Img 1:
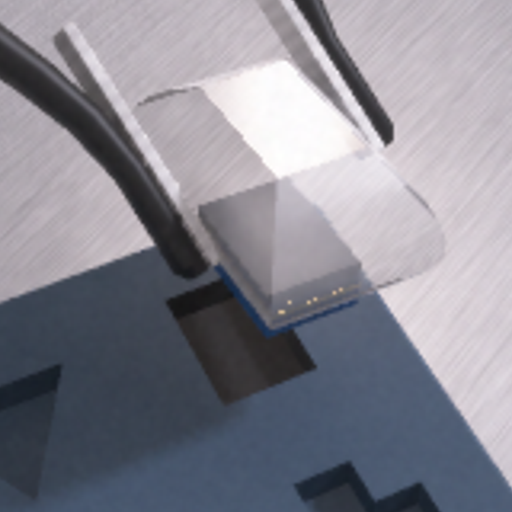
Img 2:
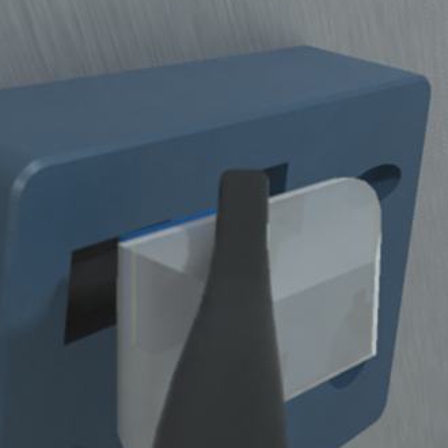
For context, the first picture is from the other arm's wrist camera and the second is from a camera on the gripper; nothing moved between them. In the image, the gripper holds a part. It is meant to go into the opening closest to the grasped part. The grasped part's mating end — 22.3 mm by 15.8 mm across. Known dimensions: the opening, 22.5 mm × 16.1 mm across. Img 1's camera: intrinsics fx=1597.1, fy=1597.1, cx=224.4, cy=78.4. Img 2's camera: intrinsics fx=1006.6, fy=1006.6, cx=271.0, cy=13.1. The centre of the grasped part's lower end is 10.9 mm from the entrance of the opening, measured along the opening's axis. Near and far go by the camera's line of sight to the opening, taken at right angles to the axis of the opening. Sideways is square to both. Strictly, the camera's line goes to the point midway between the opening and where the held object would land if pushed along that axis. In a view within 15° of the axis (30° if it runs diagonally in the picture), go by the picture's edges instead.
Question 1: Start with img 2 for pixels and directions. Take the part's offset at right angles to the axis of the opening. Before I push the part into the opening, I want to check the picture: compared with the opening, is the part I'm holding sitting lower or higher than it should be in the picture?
higher
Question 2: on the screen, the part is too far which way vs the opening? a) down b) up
b
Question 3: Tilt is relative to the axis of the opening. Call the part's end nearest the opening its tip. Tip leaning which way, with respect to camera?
Away from the camera.
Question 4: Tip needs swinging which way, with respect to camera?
Toward the camera.
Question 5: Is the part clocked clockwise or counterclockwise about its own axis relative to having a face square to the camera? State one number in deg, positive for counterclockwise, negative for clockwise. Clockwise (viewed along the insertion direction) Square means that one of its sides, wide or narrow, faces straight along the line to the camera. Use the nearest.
32
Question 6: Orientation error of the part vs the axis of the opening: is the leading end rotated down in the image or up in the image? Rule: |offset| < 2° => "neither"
neither
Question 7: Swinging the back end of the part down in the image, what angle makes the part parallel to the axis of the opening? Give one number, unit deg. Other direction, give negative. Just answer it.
0
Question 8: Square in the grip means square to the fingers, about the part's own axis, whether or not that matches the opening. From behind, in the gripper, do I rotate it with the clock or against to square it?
against
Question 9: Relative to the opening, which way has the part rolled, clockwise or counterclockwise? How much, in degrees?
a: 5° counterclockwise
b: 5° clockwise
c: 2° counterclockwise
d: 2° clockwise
c
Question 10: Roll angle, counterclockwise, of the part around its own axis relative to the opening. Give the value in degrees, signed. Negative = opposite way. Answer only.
2
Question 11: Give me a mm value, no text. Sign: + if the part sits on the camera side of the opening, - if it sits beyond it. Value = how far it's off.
3.0
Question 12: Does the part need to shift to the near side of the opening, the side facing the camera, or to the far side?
far
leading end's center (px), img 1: (276, 278)
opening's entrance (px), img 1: (239, 333)
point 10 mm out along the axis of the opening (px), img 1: (238, 294)
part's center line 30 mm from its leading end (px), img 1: (281, 124)
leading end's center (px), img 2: (172, 265)
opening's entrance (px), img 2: (119, 279)
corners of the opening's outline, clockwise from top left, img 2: (71, 250), (170, 219), (161, 305), (63, 346)
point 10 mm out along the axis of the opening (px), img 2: (162, 301)
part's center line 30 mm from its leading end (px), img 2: (312, 328)
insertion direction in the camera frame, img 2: [-0.79, -0.19, 0.59]
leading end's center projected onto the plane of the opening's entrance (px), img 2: (124, 243)
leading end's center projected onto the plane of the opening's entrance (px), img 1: (276, 321)
